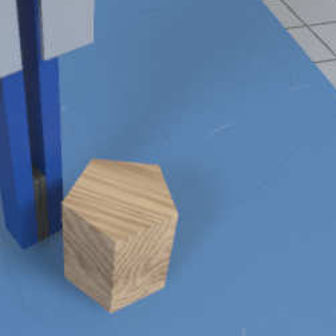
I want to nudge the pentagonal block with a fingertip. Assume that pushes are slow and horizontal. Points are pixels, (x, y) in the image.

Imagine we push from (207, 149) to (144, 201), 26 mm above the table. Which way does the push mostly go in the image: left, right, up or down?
left

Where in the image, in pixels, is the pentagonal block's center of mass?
(118, 234)

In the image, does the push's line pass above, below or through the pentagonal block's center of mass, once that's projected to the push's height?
Through it

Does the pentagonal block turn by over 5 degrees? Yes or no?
No
